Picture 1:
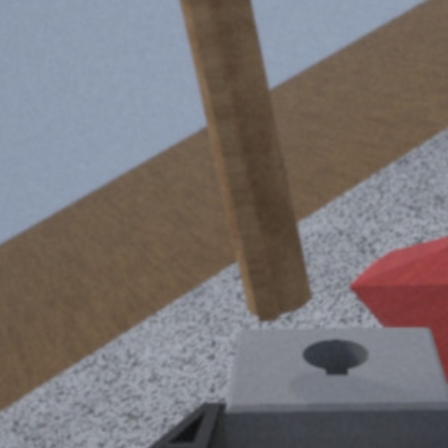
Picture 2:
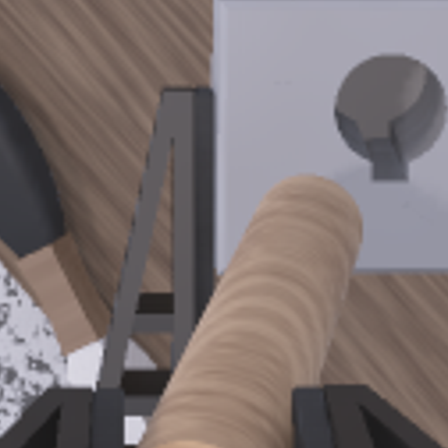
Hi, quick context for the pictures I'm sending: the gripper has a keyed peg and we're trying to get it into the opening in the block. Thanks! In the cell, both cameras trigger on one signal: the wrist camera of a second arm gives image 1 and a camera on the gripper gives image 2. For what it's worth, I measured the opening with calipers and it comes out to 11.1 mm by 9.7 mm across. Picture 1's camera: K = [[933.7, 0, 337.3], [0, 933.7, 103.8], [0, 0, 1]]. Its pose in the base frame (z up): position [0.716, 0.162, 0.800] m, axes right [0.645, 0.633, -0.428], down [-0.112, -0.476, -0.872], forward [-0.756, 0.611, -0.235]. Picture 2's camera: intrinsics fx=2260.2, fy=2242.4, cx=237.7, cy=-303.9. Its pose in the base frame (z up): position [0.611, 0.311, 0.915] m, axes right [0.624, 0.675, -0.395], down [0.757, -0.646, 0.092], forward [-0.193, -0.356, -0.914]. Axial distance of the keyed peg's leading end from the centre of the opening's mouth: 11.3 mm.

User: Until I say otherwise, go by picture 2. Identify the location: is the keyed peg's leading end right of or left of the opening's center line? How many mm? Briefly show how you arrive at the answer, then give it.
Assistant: Tip at (308, 228), opening at (390, 109)
Gap along the axis ≈ 11.3 mm
Pushed straight in, it lands at (298, 190)
Its miss has a component of 113.6 px left
Scale that way ≈ 11.64 px/mm
Offset = 113.6 / 11.64 = 9.8 mm
So: 9.8 mm left

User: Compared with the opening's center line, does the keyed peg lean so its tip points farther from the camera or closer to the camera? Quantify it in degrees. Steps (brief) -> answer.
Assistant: Tip at (308, 228)
30 mm back along its center line: (257, 353)
If it were straight, that would be at (341, 357)
The difference has a component of 28.6 px closer to the camera
At about 14.36 px/mm, that's 28.6 / 14.36 = 2.0 mm
Its rear end leans asin(2.0 / 30) = 4° that way, so its tip points farther from the camera
So: 4 degrees farther

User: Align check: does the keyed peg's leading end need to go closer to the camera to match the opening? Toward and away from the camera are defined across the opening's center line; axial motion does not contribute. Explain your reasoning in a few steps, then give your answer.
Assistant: Picture 2: tip at (308, 228), opening at (390, 109)
Picture 1: tip at (279, 301), opening at (335, 354)
Let g be the gap along the axis, d the offset away from picture 2's camera, and s the offset to the right in picture 2
s ≈ -9.8 mm
In picture 2 it looks 5.9 mm out along the axis: 0.26 g + 0.96 d + 0.09 s = 5.9
In picture 1 it looks 6.9 mm out along the axis: 0.9 g - 0.41 d + 0.16 s = 6.9
Solving: g = 11.2 mm, d = 4.0 mm
So: Yes

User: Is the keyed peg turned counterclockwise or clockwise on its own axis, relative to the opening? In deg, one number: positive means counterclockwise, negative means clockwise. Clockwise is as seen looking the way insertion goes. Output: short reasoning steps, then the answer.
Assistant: Across its tip, its midline runs from (256, 212) to (361, 244)
Matched to the opening, that would run from (254, 225) to (363, 231)
So it's rolled about 15° clockwise
So: -15

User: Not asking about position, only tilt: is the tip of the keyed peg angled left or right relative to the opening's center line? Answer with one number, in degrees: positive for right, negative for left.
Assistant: +10

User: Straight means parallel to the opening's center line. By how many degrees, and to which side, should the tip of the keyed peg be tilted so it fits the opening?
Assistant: 10° to the left
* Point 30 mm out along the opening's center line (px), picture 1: (336, 155)
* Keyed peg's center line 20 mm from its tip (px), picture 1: (249, 161)
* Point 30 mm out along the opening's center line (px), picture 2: (436, 207)
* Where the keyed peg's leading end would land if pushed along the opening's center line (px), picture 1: (280, 378)
